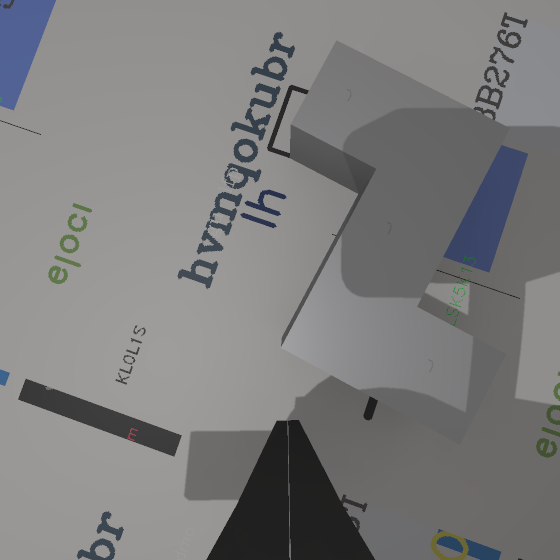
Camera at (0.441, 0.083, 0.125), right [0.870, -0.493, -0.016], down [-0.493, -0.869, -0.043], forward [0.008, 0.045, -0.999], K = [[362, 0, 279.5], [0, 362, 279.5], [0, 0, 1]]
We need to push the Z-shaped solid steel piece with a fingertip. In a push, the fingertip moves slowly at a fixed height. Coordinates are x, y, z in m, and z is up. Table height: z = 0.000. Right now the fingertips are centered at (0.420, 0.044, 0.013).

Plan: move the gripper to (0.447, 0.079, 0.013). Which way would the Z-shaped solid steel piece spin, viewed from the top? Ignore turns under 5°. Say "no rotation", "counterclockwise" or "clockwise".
clockwise

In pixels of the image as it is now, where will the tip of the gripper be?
(308, 297)

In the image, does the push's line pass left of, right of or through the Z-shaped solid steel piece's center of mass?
Left of it

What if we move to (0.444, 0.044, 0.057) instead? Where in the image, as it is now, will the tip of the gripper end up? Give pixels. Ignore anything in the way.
(405, 471)

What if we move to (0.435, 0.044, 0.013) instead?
(331, 416)

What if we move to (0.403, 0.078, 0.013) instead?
(187, 372)

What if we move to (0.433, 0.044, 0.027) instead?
(330, 437)

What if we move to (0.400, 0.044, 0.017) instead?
(227, 481)
